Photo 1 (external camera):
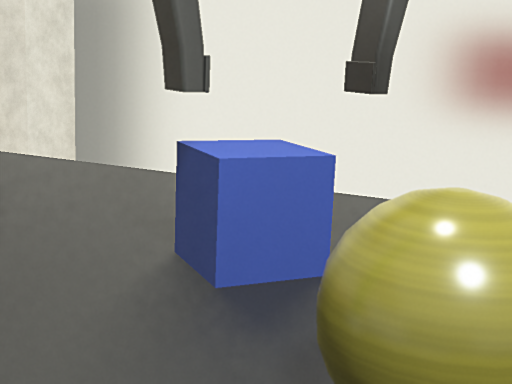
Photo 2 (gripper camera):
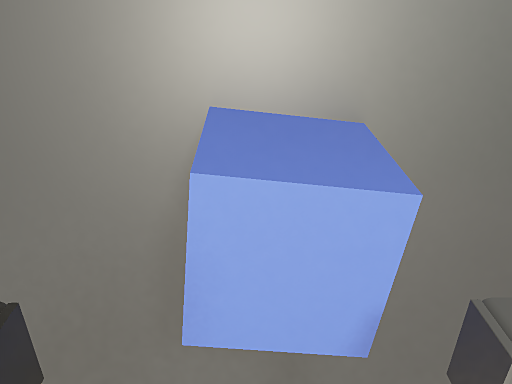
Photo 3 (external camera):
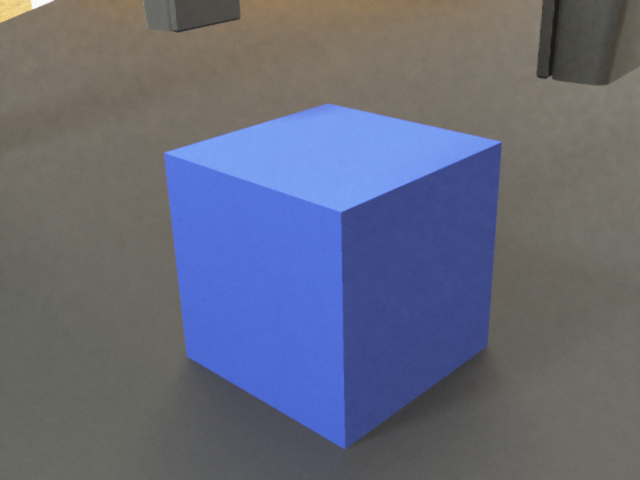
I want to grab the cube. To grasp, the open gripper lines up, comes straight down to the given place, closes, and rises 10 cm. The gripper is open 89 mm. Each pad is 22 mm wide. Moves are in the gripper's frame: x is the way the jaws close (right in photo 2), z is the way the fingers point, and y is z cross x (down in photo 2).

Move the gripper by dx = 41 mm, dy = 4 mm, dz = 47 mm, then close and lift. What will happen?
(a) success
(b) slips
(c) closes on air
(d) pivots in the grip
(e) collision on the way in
e

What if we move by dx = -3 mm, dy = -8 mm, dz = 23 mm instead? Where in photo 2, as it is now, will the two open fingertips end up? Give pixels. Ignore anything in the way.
(55, 247) and (409, 245)

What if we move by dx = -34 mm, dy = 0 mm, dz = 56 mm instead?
(6, 207) and (277, 207)

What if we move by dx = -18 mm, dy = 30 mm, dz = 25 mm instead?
(35, 347) and (335, 344)

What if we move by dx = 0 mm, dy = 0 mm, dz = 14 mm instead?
(60, 295) and (430, 292)

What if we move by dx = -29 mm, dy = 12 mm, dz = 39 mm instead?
(7, 271) and (298, 270)
